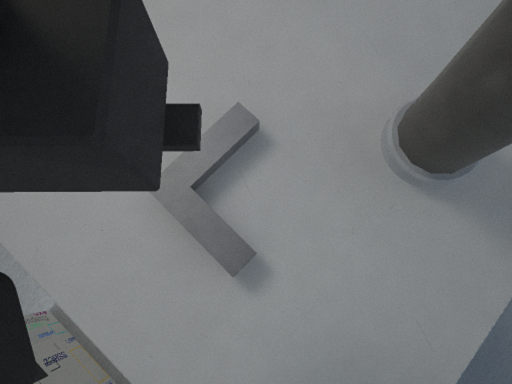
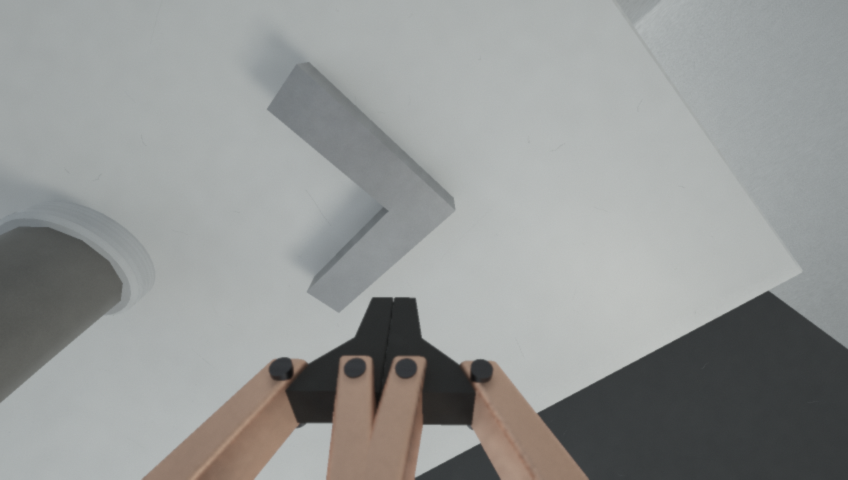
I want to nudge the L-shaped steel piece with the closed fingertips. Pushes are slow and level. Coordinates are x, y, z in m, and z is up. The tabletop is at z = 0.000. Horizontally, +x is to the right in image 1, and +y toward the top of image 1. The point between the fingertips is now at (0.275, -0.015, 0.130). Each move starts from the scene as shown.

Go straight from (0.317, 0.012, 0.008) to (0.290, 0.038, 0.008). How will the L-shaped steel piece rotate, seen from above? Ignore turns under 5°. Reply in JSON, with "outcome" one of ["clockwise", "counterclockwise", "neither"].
{"outcome": "counterclockwise"}

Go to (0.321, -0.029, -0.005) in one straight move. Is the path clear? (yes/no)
no

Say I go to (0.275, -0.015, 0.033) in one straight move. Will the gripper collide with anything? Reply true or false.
false

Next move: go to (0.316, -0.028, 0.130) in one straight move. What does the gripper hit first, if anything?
Nothing

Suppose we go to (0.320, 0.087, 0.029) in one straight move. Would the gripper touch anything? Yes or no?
No

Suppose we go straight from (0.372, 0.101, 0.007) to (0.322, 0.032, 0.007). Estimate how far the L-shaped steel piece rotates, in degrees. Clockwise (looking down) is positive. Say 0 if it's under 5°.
0
